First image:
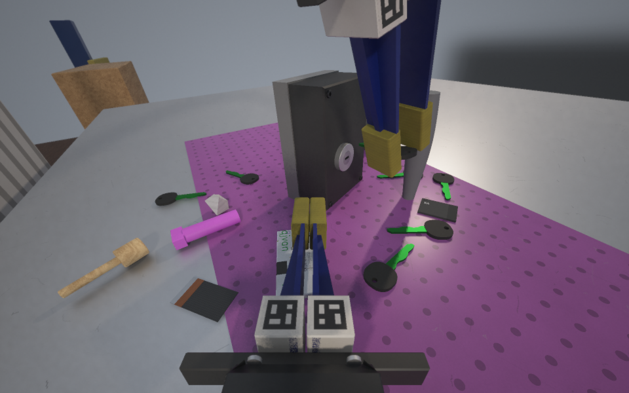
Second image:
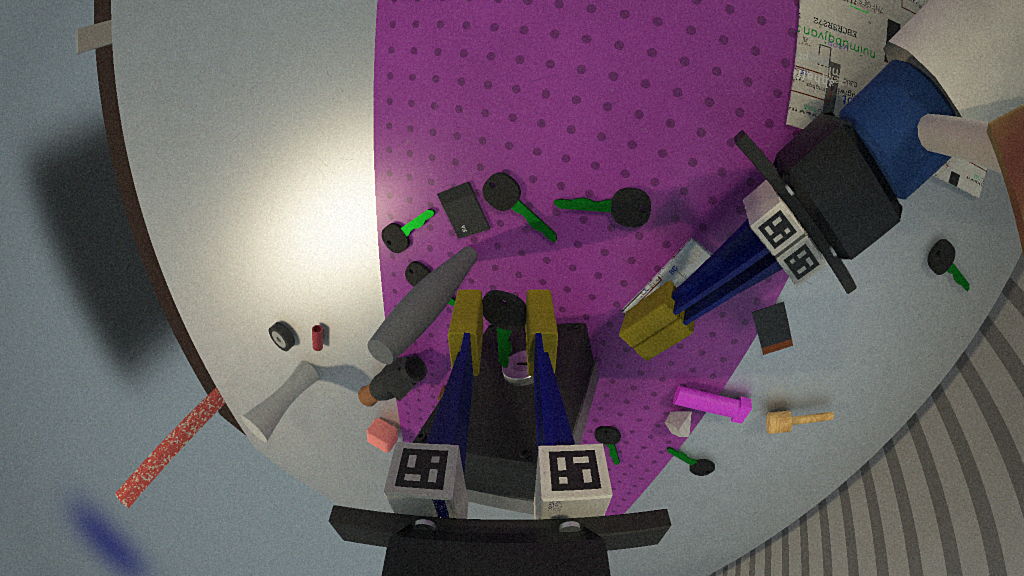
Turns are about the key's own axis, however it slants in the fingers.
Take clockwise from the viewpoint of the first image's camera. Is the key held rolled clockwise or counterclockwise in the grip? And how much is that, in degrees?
clockwise, 20°
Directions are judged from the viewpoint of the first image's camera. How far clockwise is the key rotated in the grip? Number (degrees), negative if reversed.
20
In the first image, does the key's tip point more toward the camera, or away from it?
away
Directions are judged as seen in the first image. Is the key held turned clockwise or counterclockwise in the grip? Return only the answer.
clockwise
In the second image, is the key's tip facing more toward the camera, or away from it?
away
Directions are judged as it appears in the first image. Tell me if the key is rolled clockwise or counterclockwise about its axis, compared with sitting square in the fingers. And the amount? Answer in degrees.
clockwise, 20°
